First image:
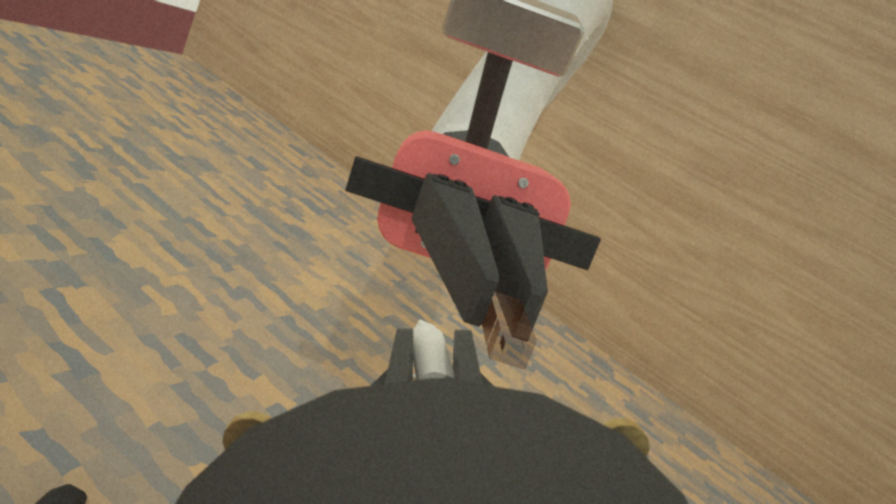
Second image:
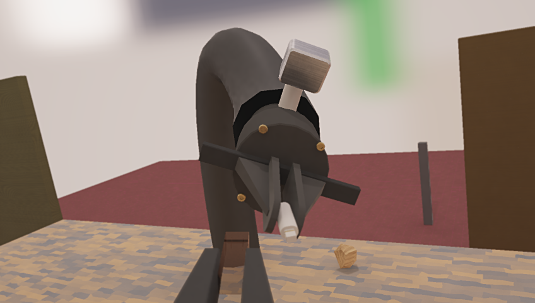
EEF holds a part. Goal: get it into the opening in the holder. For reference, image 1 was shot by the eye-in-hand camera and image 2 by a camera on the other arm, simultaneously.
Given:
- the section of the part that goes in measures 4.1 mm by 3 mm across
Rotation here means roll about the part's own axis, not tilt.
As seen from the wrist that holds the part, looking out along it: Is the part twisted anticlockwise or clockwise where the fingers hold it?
clockwise

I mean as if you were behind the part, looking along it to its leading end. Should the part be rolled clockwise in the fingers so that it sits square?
no

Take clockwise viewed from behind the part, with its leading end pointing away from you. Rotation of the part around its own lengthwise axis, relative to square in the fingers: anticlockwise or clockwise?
clockwise

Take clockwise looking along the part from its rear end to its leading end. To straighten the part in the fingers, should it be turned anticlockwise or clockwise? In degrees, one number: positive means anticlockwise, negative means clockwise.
+25
